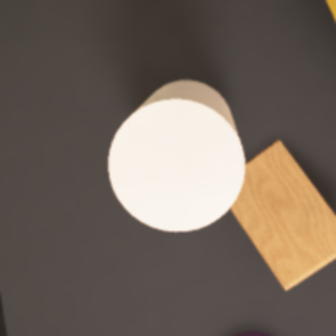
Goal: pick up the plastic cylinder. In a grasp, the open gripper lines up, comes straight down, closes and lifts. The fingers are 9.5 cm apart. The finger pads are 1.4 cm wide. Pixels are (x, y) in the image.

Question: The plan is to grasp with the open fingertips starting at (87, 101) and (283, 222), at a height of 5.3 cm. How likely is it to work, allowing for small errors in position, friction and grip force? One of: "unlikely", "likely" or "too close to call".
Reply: likely
